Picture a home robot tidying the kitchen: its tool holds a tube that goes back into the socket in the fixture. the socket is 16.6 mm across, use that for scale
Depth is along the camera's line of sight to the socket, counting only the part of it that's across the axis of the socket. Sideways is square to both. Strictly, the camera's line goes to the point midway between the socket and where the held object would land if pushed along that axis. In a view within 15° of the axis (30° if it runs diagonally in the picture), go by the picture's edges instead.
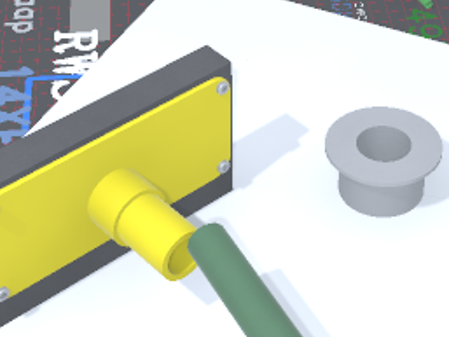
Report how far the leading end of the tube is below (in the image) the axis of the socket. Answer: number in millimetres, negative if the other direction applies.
-9.7

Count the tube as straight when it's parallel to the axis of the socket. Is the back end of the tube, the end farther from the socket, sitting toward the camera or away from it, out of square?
Toward the camera

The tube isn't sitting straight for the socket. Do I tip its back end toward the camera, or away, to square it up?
Away

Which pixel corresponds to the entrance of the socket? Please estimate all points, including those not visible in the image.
(184, 256)

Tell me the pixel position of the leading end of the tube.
(206, 240)

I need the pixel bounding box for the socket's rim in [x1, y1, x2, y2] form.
[167, 237, 201, 274]

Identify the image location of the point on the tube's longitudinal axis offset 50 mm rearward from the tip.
(266, 326)

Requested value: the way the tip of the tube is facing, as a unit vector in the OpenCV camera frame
[-0.50, -0.46, 0.74]

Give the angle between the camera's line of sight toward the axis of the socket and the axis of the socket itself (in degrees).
55.4°

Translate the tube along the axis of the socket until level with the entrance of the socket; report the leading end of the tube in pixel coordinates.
(200, 235)
